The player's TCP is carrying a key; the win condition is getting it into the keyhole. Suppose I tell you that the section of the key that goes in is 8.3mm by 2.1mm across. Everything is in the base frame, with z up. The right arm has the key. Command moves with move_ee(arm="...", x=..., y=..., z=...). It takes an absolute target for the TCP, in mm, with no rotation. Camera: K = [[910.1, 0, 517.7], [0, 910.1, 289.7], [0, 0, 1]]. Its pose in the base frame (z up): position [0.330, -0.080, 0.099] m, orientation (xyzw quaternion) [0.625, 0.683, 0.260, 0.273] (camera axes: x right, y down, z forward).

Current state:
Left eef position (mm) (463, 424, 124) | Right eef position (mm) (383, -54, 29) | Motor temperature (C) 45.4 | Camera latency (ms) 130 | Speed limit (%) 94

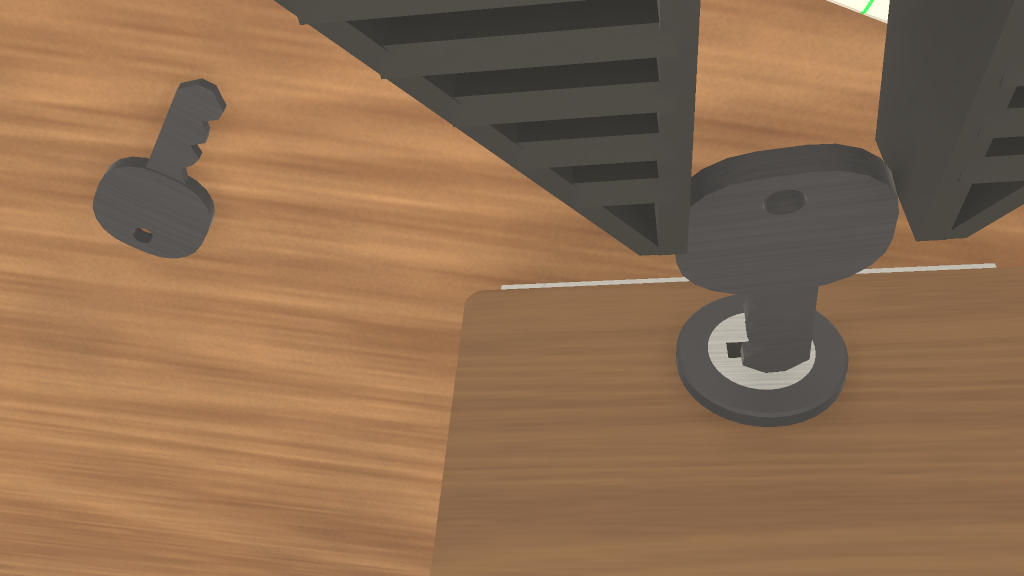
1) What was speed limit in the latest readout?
94%
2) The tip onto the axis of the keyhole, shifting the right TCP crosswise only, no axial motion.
move_ee(arm="right", x=383, y=-55, z=24)
